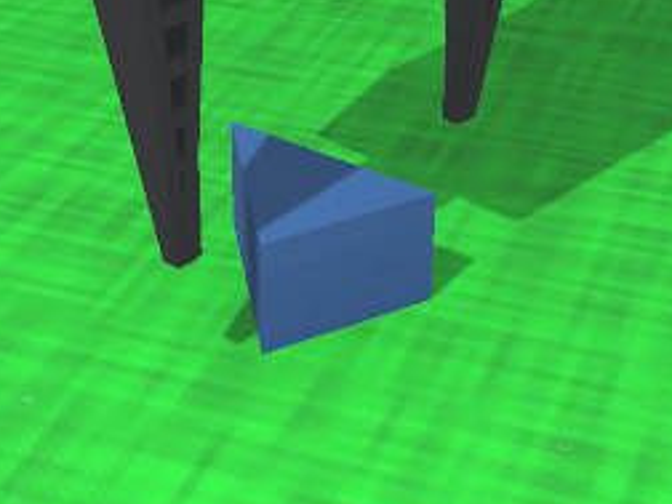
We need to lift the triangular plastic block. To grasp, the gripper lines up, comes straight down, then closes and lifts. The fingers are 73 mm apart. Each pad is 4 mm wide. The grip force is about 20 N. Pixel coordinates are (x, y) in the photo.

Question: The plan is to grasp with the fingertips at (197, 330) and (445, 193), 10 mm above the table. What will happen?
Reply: It's held firmly, and lifts cleanly.
